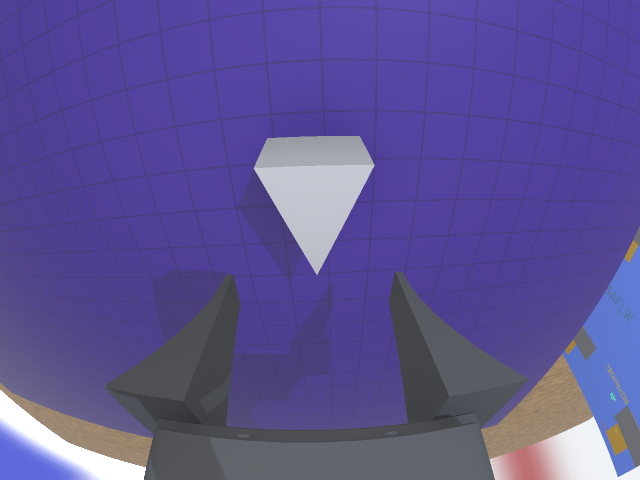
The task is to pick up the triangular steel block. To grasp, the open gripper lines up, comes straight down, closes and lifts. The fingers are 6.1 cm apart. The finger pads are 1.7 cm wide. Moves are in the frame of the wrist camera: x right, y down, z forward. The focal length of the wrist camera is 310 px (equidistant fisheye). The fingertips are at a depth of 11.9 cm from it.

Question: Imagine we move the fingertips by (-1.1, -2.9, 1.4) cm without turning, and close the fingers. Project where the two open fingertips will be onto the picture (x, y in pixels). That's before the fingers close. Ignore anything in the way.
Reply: (221, 219) and (361, 216)

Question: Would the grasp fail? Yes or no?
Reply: No
